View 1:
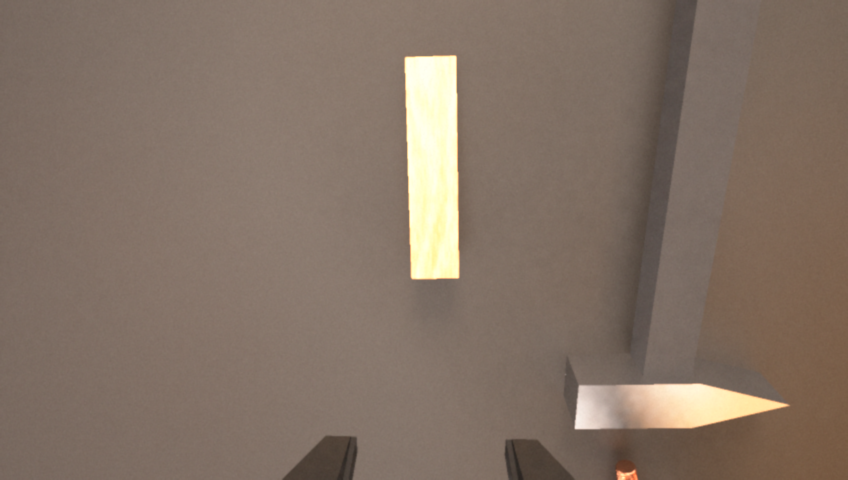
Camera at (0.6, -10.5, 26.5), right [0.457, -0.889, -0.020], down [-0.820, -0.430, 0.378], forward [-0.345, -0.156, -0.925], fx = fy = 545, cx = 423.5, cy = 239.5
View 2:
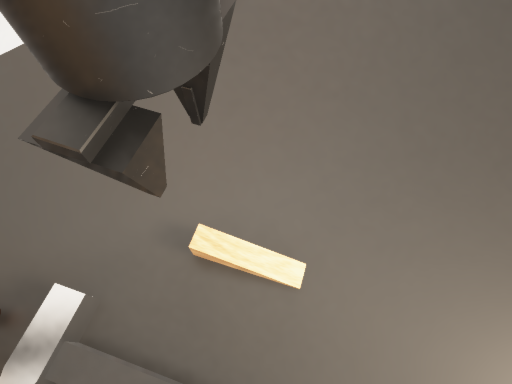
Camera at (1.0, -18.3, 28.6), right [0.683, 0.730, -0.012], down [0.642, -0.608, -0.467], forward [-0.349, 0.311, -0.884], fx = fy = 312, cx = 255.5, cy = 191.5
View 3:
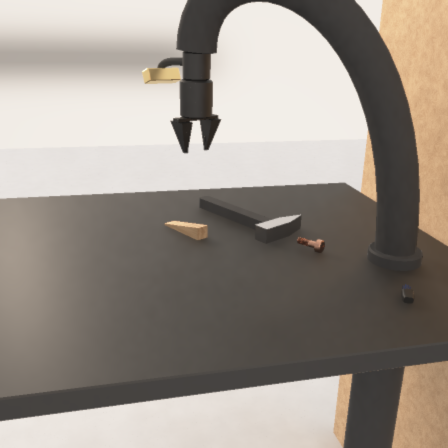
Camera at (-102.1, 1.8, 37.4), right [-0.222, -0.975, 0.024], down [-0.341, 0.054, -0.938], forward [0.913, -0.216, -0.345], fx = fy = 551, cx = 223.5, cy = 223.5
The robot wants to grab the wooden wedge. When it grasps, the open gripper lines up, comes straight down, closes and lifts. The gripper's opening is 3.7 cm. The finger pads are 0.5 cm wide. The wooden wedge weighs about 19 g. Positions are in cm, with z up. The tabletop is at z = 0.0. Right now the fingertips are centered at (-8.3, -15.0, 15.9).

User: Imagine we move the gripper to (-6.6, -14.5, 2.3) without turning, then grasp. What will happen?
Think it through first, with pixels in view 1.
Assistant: Open fingertips: (400, 205) and (479, 206)
Their height above the table: 2.3 cm
Way in: clear.
Between the pads: nothing. They close 0.6 cm short of it.
Answer: The fingers miss it, and close on air.

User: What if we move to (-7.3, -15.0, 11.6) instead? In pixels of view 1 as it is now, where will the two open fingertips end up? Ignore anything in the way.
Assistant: (388, 324) and (504, 326)

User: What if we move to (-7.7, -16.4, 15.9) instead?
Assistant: (415, 447) and (563, 449)
